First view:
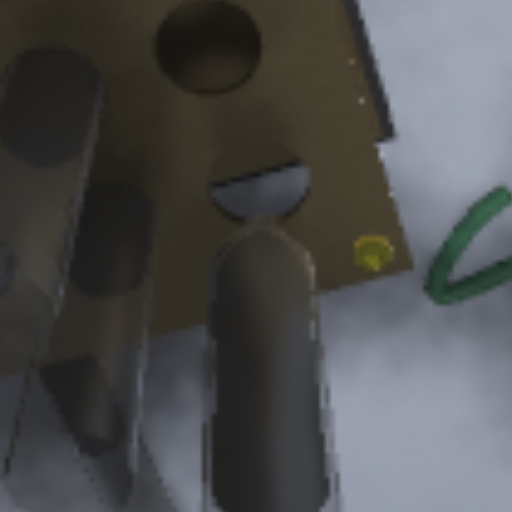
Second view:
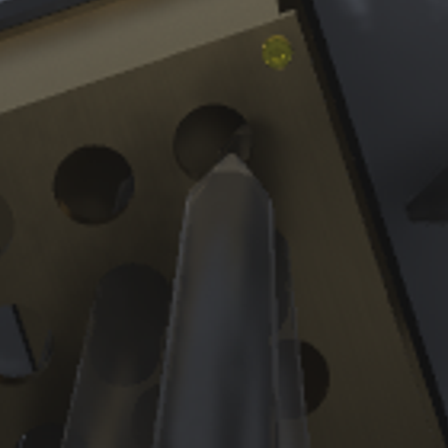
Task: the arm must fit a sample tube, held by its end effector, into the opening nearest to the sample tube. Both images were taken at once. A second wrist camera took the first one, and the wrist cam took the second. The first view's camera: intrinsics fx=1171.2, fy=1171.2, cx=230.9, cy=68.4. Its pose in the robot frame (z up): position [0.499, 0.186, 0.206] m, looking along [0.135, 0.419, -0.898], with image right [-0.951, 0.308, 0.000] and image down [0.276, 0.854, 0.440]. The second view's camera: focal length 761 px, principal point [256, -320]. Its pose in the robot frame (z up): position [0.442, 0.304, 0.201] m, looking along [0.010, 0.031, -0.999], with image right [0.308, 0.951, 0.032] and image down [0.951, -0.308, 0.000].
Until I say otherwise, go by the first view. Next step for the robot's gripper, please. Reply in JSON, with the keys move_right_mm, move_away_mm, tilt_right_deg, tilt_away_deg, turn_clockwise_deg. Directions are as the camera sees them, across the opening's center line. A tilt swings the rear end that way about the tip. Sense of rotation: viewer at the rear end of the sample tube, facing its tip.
{"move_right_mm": 0.0, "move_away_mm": -3.4, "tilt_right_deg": 0, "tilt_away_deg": 2, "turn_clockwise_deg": 0}
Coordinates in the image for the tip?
[259, 225]
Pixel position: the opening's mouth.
[258, 183]
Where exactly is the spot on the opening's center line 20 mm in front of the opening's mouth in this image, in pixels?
[261, 262]
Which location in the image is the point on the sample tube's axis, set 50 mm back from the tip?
[269, 476]
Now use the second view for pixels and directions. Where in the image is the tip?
[231, 164]
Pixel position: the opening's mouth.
[213, 144]
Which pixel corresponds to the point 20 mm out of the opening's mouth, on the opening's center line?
[210, 219]
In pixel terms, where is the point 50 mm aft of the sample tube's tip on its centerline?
[217, 441]
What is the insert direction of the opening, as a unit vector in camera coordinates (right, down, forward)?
[-0.03, 0.00, 1.00]
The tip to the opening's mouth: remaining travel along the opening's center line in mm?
6 mm
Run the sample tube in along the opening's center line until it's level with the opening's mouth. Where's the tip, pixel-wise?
[231, 143]
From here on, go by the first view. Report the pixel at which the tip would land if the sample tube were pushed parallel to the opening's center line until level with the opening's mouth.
[258, 202]
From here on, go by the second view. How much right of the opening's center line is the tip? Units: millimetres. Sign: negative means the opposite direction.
3
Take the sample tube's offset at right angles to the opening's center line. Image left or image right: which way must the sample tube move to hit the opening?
Image left
